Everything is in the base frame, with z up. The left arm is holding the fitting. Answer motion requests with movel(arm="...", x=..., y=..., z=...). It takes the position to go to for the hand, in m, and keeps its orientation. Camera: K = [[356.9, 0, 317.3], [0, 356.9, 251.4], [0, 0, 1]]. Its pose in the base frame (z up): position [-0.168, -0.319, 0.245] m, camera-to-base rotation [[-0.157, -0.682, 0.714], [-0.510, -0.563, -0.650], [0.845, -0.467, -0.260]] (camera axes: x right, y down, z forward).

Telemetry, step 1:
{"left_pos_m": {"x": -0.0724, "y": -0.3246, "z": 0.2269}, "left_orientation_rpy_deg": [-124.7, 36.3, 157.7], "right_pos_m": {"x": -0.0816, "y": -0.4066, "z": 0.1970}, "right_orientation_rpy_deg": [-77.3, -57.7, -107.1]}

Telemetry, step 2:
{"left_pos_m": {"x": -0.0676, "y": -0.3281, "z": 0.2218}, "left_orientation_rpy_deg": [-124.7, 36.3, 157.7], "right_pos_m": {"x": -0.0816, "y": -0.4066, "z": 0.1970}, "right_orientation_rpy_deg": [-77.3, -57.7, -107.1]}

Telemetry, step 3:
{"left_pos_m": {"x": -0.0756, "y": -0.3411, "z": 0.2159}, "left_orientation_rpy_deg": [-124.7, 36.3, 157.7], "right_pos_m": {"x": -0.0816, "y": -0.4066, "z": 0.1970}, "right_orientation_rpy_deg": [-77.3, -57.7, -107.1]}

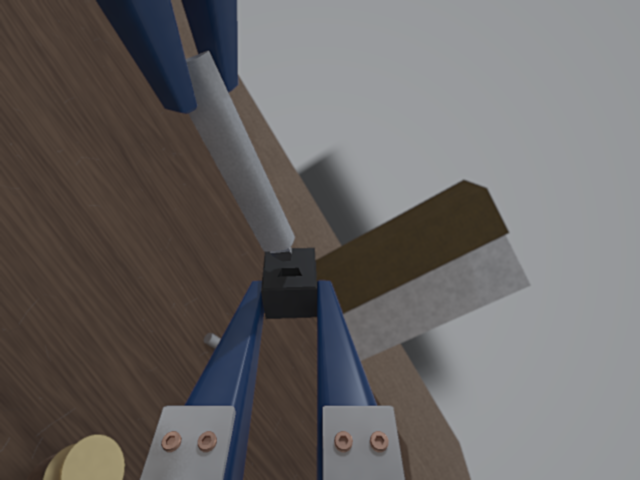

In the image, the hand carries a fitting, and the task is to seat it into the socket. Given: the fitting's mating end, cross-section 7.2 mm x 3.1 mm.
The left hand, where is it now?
{"x": -0.0756, "y": -0.3411, "z": 0.2159}
